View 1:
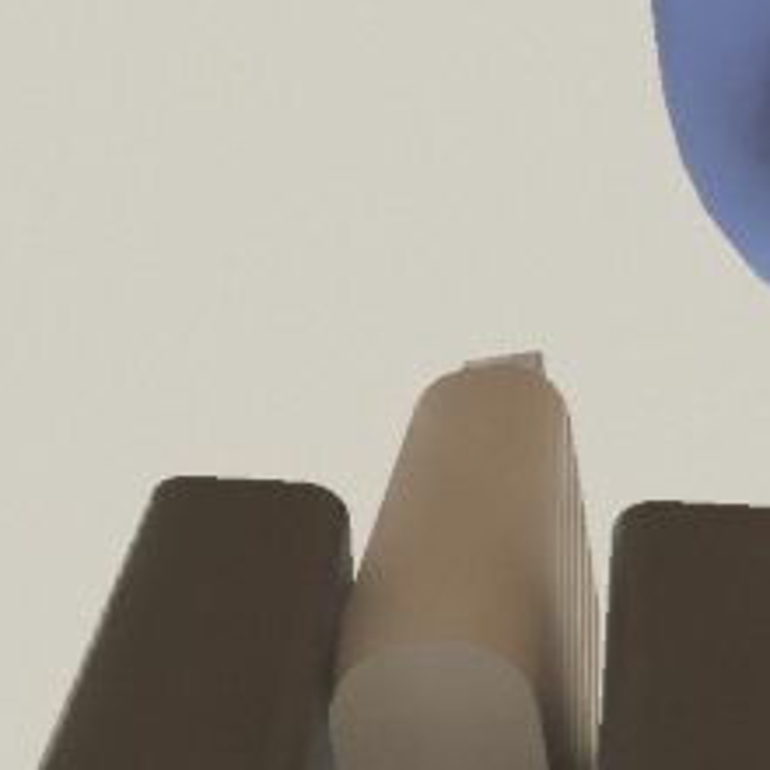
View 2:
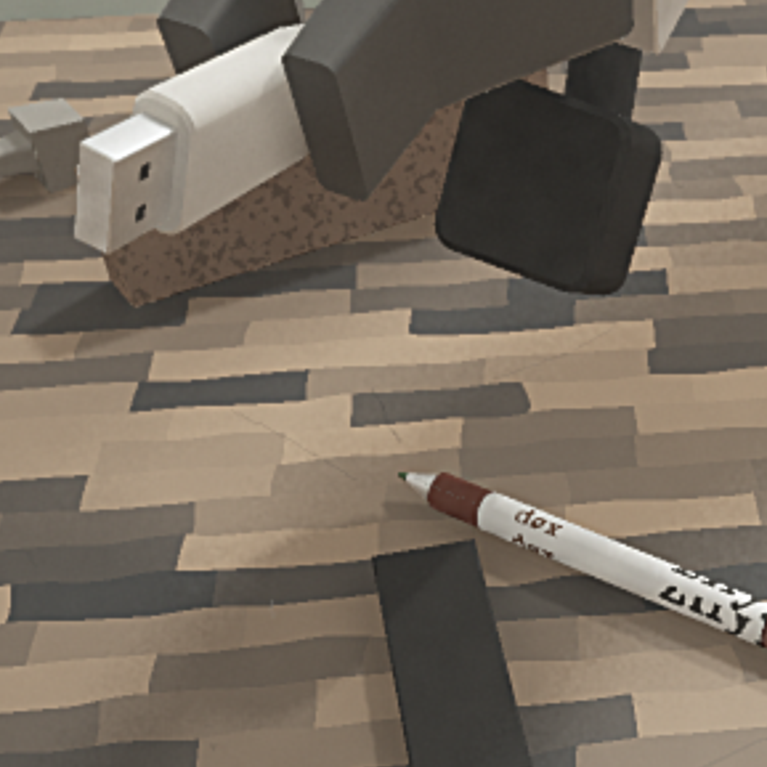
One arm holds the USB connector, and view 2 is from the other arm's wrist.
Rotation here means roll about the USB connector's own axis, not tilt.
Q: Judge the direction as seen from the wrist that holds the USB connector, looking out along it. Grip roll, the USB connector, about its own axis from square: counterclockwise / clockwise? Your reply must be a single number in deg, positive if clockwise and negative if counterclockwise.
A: -11
